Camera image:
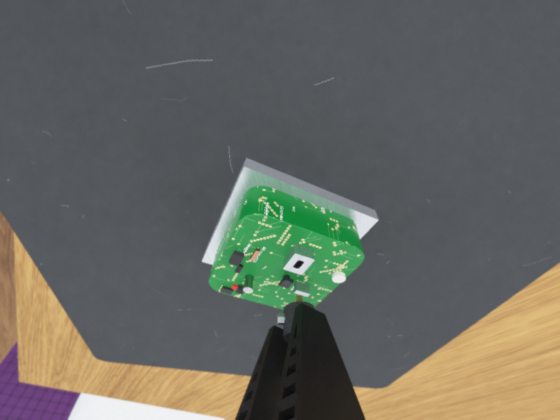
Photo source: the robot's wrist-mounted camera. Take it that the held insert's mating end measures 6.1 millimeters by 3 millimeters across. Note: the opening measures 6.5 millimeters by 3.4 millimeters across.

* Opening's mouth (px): [298, 264]
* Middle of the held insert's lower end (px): [298, 297]
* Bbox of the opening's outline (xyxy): [292, 260, 304, 268]
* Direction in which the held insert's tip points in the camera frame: [0.01, -0.75, 0.67]
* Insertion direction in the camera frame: [0.03, -0.66, 0.75]
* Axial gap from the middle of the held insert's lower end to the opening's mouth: 16.8 mm
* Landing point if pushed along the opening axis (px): [297, 268]
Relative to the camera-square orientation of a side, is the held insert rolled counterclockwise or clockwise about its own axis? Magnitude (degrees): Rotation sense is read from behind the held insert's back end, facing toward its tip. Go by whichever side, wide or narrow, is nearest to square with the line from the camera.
Unclear from this view: somewhere between 34° clockwise and 2° clockwise. A closer look or another angle would help.
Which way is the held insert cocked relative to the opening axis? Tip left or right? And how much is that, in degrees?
Left, 1°
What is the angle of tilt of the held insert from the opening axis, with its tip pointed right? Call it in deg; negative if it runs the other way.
-1
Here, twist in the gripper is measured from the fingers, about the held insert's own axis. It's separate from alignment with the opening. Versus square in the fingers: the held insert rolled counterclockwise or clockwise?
Counterclockwise
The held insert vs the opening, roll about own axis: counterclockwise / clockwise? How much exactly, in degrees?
Hard to tell from this view: probably between 4° counterclockwise and 36° counterclockwise. I'd look again from closer, or from another side.
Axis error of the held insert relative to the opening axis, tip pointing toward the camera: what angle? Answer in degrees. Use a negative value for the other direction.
+7
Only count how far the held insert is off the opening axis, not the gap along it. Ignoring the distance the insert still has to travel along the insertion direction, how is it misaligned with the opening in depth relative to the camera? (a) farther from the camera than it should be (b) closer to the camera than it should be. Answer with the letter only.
a
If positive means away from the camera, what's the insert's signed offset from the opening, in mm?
+3.3 mm
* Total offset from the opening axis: 3.3 mm
